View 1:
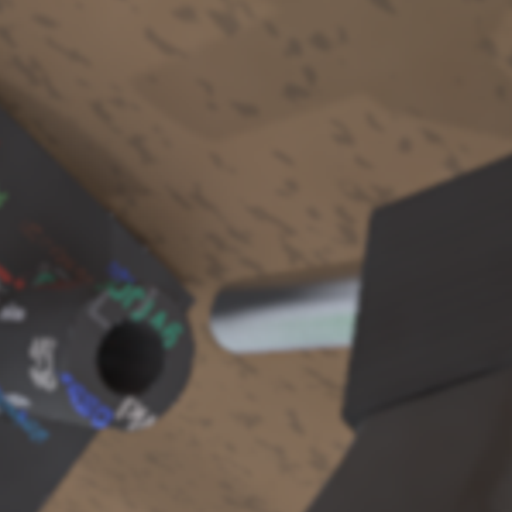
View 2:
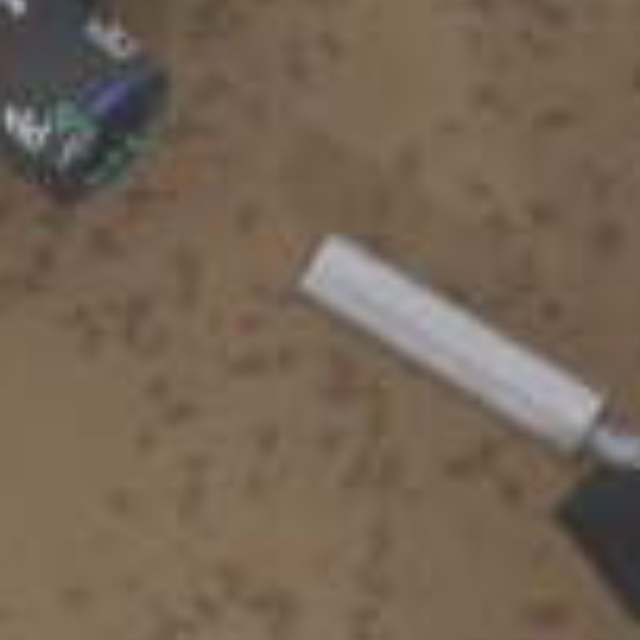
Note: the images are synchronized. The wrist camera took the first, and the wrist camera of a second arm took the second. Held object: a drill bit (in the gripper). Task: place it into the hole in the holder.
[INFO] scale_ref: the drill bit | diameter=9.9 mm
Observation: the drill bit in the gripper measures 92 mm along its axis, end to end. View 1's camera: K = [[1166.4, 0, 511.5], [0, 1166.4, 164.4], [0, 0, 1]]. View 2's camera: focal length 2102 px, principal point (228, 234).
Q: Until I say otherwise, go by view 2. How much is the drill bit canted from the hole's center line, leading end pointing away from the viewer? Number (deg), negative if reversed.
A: -3
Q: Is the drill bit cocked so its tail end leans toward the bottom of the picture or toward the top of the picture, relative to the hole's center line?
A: up
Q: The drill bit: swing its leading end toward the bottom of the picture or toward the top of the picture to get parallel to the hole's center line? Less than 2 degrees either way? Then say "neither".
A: up
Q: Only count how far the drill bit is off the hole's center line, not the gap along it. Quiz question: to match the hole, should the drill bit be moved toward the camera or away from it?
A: Toward it
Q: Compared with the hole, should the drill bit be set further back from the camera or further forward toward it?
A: Further forward
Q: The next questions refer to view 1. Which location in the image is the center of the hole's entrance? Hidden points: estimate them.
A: (133, 356)
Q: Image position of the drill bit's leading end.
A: (240, 315)
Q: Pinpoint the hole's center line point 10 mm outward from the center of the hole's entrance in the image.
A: (170, 359)
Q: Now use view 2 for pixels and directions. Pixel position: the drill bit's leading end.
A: (309, 262)
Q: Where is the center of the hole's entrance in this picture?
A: (114, 138)
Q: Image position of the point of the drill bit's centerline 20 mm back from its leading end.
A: (445, 345)
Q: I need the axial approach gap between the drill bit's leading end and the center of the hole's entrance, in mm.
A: 28.6 mm
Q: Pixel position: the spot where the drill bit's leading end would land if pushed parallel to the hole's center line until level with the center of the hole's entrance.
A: (142, 129)
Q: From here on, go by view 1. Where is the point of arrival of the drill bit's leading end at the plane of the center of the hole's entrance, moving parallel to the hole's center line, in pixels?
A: (127, 309)
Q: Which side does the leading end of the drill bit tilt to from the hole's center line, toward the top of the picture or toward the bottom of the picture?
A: down
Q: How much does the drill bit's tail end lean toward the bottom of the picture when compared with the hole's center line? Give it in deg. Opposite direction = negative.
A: -5
